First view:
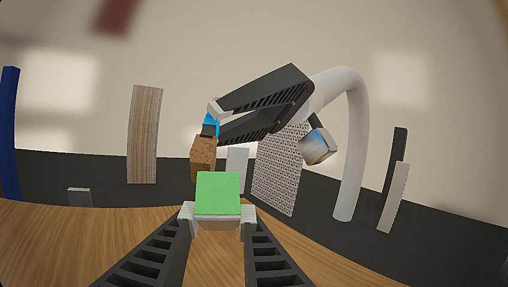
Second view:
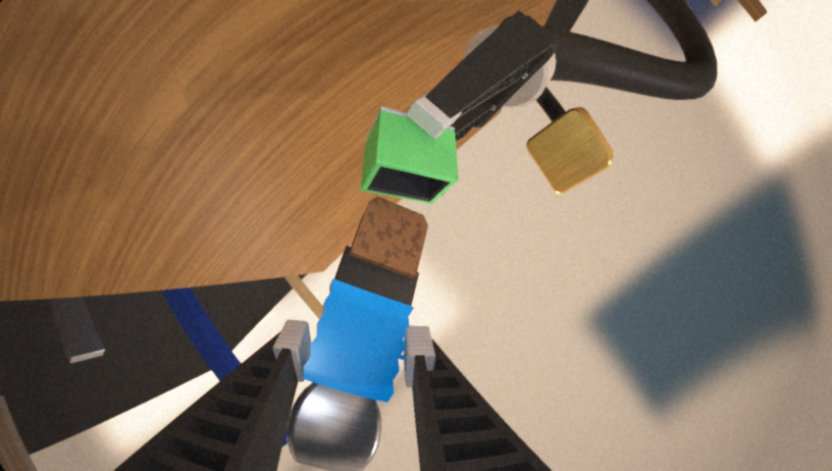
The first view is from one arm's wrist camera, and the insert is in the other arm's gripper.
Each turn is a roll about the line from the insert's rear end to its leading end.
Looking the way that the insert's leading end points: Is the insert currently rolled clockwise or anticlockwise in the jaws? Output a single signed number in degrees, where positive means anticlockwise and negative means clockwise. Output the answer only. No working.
-16

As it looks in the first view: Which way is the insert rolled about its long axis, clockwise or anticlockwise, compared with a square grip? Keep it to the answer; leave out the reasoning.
anticlockwise

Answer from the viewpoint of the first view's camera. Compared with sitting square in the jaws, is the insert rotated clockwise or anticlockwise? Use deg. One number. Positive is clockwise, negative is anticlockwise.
-16

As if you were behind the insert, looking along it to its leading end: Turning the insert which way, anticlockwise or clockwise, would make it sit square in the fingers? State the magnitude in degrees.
anticlockwise, 16°

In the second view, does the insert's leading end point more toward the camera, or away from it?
away
